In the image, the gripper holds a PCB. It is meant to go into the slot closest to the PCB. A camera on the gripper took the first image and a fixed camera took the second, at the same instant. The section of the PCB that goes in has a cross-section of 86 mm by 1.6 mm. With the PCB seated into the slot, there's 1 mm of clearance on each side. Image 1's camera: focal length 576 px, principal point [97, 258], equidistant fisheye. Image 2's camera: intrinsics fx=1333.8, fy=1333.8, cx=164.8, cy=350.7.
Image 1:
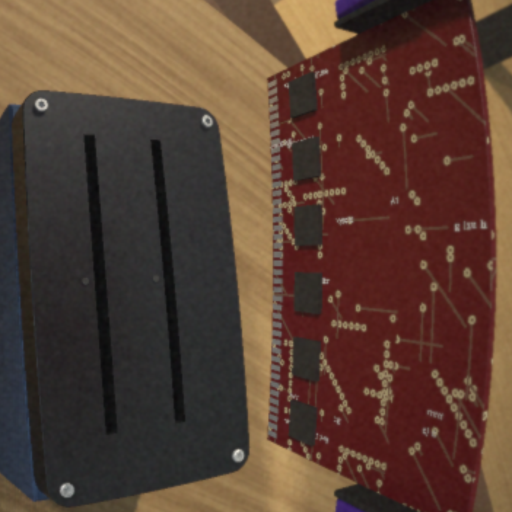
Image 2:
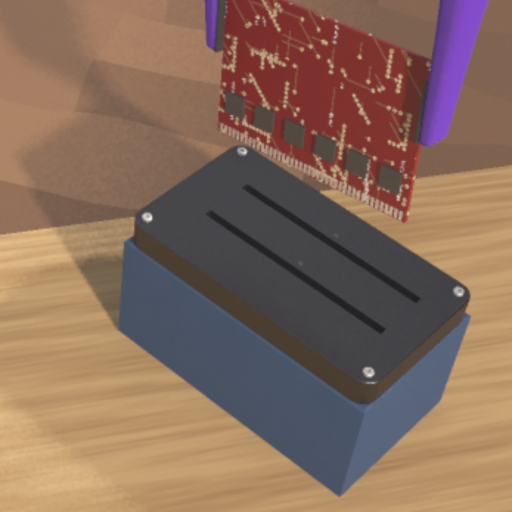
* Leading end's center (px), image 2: [307, 174]
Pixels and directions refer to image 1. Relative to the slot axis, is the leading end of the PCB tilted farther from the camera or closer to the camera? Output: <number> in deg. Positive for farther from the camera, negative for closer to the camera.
8
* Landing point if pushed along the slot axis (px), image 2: [289, 268]
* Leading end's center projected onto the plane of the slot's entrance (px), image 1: [170, 282]
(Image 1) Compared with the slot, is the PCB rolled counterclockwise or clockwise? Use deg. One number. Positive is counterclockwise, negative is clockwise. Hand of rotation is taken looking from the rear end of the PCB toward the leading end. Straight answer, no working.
-1
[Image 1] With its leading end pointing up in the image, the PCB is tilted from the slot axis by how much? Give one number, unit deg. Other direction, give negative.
7
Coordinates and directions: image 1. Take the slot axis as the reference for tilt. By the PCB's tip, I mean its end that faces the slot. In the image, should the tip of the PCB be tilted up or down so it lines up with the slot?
down
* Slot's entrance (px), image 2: [292, 269]
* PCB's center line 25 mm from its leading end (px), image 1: [346, 258]
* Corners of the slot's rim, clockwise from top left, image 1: [150, 139], [160, 140], [185, 421], [174, 423]
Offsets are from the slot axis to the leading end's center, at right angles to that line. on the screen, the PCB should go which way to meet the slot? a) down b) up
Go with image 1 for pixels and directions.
b
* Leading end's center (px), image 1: [275, 258]
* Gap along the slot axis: 48.6 mm
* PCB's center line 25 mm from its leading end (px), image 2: [315, 112]
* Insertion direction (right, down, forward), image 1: [-0.39, 0.15, 0.91]
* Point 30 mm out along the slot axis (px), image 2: [304, 213]
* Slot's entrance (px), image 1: [168, 278]
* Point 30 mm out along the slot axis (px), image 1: [226, 264]
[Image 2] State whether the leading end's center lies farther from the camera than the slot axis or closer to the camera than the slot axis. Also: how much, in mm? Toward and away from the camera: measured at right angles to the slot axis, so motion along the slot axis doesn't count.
0.3 mm farther
